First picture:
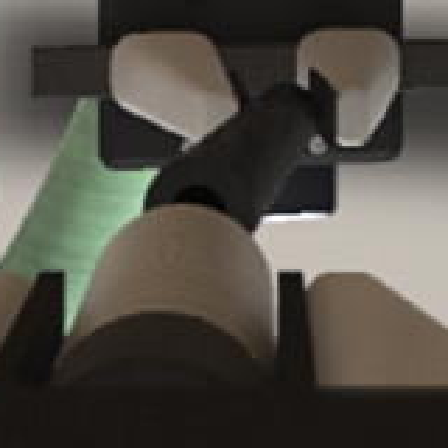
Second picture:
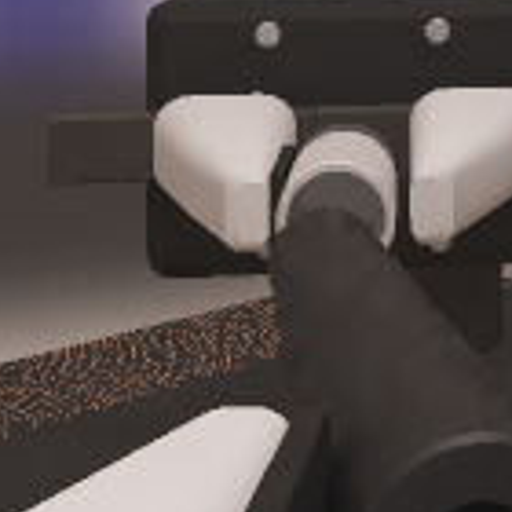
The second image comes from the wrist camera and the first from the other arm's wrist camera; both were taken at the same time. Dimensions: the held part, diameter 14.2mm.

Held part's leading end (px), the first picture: (198, 214)
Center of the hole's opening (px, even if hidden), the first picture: (182, 295)
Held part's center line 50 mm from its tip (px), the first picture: (251, 154)
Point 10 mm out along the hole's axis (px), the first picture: (188, 258)
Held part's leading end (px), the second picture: (324, 263)
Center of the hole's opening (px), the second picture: (336, 220)
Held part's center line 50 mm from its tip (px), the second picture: (363, 341)
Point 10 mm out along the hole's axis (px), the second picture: (332, 237)
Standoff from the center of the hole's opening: 30.2 mm
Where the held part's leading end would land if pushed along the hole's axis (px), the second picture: (335, 209)
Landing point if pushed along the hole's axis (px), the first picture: (181, 312)

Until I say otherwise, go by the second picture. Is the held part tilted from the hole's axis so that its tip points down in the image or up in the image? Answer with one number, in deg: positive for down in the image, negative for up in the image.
6

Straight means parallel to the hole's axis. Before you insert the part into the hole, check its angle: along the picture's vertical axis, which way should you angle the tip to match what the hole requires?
Up

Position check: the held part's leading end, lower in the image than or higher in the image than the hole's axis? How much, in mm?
Higher, 1.7 mm

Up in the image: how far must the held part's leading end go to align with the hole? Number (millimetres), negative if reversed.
-1.7

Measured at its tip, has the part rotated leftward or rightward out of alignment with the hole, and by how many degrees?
Leftward, 7°

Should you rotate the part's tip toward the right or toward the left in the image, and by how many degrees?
Toward the right, 7°
